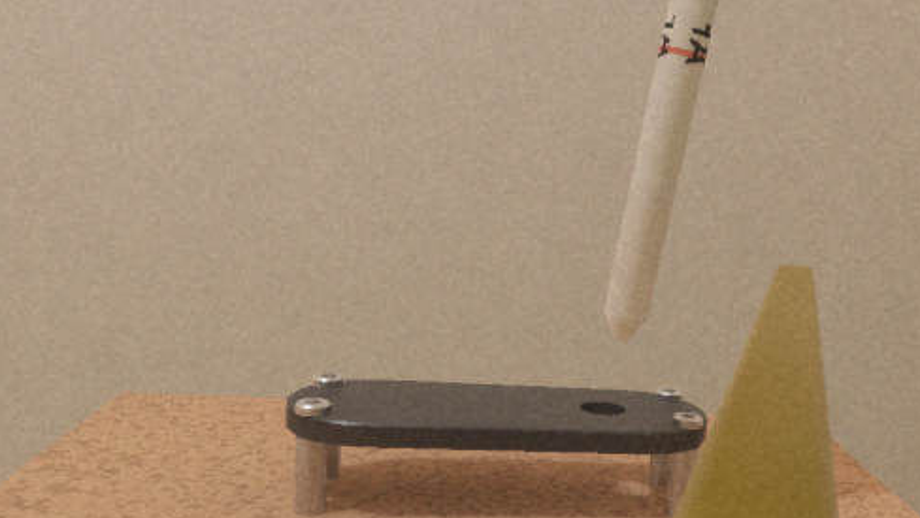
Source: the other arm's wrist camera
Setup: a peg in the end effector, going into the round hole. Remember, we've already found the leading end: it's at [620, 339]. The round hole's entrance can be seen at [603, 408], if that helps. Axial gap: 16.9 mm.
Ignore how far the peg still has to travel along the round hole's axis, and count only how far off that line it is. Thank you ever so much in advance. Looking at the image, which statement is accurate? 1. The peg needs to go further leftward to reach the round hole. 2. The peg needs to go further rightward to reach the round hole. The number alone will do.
1

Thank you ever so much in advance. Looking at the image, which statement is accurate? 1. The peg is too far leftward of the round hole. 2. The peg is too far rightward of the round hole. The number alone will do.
2

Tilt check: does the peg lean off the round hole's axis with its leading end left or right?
Left

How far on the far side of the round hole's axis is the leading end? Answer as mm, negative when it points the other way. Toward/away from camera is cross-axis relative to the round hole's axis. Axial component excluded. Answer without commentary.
-17.2

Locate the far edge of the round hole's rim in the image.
[604, 402]

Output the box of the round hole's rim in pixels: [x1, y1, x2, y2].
[580, 401, 626, 415]

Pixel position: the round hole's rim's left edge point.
[580, 406]

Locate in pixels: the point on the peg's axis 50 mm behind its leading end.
[687, 30]

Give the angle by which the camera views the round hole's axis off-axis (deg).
74°

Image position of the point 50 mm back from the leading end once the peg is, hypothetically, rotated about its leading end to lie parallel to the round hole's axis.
[649, 23]

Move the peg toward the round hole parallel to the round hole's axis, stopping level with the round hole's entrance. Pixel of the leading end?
[611, 437]
